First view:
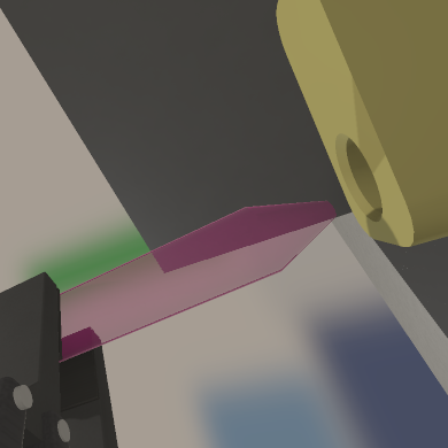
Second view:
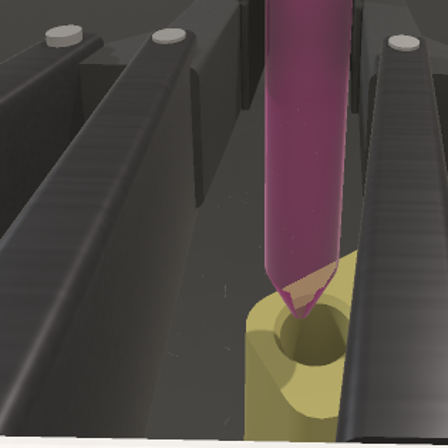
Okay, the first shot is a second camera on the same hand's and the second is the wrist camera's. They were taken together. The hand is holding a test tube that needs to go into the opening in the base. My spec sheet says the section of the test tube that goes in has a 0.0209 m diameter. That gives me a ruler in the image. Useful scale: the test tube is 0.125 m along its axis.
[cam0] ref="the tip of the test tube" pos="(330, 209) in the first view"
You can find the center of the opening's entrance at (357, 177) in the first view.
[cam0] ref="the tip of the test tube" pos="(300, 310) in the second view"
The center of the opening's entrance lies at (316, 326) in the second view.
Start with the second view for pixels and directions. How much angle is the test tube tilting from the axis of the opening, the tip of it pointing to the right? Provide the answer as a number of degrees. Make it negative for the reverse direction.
0
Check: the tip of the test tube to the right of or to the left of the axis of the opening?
left
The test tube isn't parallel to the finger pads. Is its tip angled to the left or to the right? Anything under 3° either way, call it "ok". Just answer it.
ok
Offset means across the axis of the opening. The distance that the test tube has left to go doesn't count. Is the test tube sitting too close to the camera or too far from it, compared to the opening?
Too close
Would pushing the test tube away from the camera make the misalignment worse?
No
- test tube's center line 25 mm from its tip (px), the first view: (241, 248)
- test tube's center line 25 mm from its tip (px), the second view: (302, 241)
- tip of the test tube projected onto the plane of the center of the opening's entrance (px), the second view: (299, 335)
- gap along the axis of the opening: 8 mm
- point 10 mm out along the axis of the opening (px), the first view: (315, 192)
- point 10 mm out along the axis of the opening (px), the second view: (317, 296)
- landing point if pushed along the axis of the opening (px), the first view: (365, 197)
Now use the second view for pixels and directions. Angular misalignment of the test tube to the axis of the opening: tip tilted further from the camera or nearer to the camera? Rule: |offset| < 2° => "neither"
further
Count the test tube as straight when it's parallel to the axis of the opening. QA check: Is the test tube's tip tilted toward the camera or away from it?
The tip is tilted 10° away from the camera.
